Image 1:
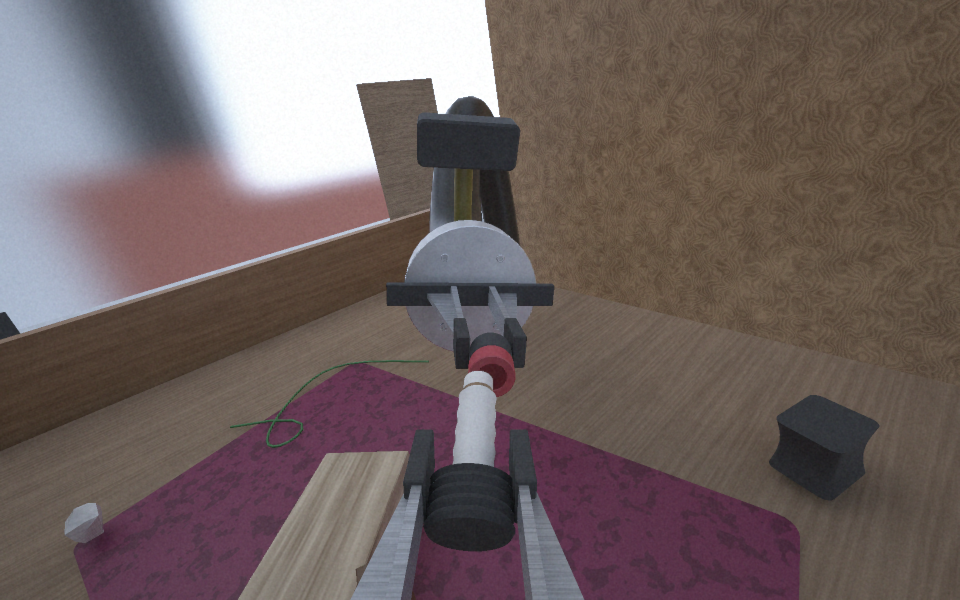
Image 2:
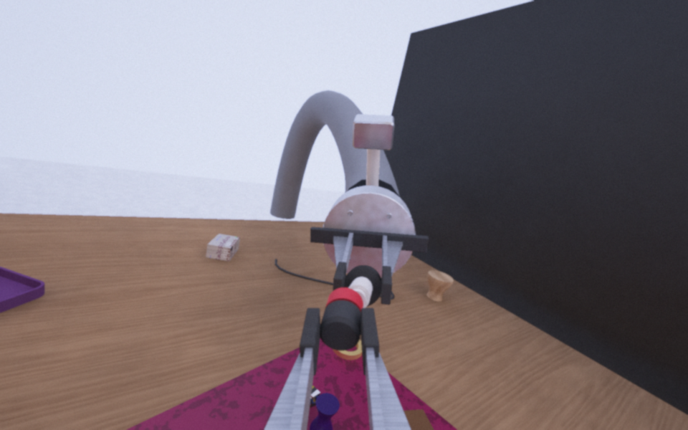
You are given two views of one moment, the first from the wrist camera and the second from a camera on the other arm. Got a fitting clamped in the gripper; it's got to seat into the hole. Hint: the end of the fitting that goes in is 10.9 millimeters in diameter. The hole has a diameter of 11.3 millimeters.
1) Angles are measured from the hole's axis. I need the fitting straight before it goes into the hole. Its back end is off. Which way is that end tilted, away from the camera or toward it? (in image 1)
Away from the camera.
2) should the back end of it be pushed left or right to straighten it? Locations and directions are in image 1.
right
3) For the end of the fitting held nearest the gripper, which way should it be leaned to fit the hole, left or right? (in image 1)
right
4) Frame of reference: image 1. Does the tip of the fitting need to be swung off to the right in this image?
No.
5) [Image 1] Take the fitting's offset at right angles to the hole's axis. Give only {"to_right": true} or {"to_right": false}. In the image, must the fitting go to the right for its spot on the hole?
{"to_right": true}
